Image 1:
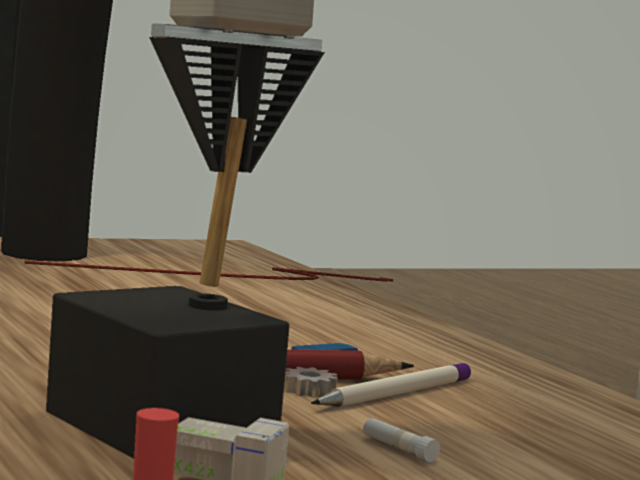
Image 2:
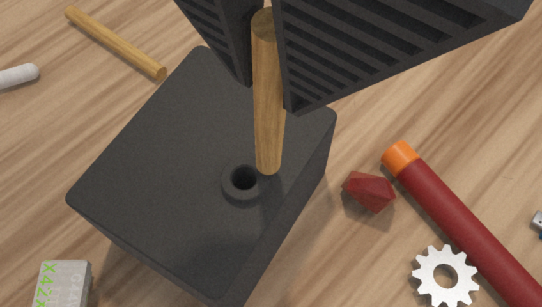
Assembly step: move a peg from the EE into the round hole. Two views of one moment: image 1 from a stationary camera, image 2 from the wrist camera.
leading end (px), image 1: (208, 284)
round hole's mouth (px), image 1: (208, 297)
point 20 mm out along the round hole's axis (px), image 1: (211, 255)
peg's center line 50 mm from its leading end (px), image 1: (226, 182)
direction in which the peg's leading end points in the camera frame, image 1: [-0.18, 0.98, 0.13]
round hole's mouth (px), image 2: (244, 177)
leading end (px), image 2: (268, 163)
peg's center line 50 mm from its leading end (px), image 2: (270, 97)
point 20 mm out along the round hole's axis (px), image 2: (240, 153)
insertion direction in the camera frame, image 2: [0.01, 0.45, 0.89]
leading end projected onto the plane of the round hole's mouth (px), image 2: (268, 168)
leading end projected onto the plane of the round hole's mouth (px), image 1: (208, 293)
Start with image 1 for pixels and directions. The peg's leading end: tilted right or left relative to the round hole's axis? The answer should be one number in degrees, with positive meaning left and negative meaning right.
5.0
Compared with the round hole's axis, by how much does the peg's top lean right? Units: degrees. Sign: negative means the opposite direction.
5.0
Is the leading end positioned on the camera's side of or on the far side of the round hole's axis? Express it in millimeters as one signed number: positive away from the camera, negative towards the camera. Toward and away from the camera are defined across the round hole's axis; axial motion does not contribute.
10.0
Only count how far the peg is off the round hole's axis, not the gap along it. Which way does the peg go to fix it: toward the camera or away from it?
Toward the camera, 10.0 mm.
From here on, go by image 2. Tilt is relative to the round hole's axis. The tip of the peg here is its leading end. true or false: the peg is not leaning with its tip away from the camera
false
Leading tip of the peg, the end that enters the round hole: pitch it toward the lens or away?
Toward the lens
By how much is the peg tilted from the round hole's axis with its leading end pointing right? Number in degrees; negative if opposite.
-1.4
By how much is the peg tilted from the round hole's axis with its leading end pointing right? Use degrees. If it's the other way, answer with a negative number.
-1.4
